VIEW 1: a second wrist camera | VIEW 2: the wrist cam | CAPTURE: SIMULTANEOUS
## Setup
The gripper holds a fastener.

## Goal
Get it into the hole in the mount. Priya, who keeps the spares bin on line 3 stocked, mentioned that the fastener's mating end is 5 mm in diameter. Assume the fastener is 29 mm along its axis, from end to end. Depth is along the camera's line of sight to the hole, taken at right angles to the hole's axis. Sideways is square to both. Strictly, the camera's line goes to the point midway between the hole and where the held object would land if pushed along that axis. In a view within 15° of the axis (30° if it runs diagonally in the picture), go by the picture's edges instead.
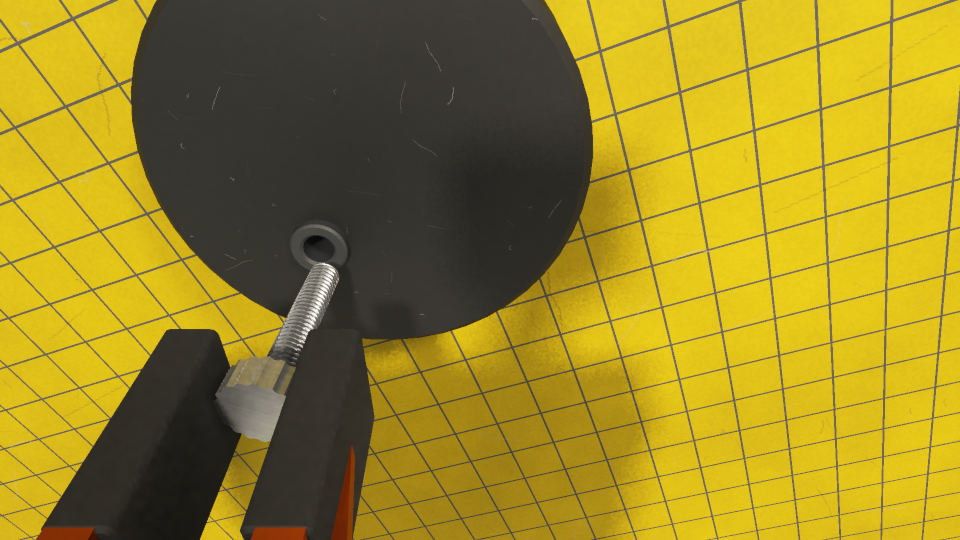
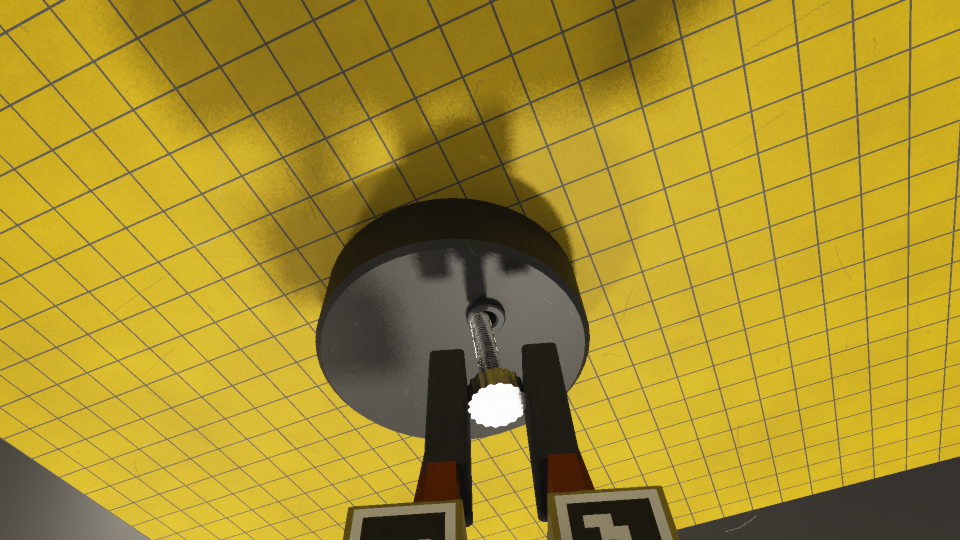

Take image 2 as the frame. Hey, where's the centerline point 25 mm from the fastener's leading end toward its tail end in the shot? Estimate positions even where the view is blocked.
[494, 390]

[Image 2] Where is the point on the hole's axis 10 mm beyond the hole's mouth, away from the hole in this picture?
[488, 348]

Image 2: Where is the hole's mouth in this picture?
[486, 320]

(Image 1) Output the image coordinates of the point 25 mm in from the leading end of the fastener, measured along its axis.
[271, 388]

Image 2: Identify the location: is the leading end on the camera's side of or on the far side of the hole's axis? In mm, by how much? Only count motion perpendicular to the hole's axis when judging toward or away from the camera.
Camera's side, 3 mm

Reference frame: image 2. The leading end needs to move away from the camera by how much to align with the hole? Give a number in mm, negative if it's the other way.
+3

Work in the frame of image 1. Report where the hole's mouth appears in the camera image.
[318, 250]

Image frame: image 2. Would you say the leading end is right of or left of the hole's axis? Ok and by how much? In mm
Left, 1 mm

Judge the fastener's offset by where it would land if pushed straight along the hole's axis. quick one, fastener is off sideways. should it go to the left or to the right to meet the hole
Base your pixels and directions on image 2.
to the right

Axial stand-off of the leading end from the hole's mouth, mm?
3 mm

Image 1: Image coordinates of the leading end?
[325, 273]

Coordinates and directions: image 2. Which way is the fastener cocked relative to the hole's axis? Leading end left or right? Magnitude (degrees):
Left, 5 degrees

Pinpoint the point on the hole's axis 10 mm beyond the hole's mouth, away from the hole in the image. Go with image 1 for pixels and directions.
[303, 284]

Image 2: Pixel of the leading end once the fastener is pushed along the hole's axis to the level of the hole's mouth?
[479, 312]

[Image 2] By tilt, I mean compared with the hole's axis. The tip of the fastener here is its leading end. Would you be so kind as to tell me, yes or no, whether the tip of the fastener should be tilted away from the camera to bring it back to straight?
No

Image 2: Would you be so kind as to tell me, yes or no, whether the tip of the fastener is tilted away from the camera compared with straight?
Yes

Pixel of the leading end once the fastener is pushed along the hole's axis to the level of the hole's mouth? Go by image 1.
[329, 264]

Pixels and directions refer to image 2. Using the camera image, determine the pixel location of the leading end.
[480, 320]

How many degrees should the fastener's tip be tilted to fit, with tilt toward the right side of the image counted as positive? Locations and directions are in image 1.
-2°

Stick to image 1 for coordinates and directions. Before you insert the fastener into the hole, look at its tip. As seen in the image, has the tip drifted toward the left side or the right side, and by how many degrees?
The right side, 2 degrees
